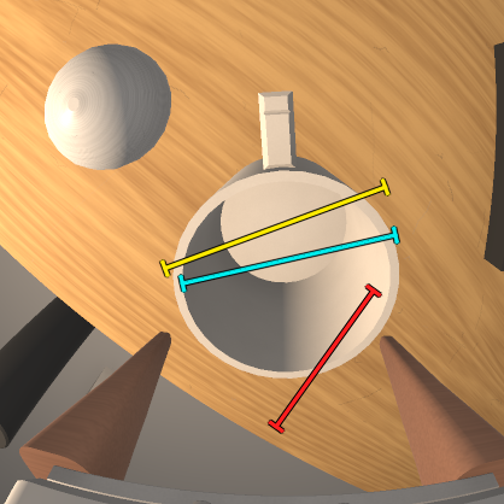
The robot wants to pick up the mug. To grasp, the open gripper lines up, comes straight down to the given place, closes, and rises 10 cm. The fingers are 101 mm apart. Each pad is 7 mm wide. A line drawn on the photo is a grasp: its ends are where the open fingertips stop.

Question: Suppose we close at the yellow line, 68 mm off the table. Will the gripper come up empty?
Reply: No
